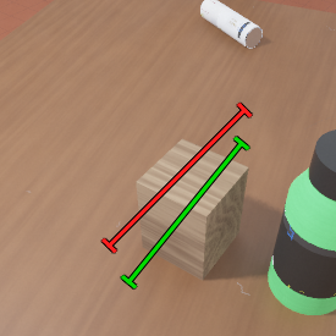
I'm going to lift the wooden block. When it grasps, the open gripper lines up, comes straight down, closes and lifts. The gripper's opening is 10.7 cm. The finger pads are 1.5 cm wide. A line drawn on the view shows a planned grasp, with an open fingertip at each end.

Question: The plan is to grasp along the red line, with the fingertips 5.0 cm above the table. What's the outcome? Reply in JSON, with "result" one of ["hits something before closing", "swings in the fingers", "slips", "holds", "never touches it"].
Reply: {"result": "never touches it"}
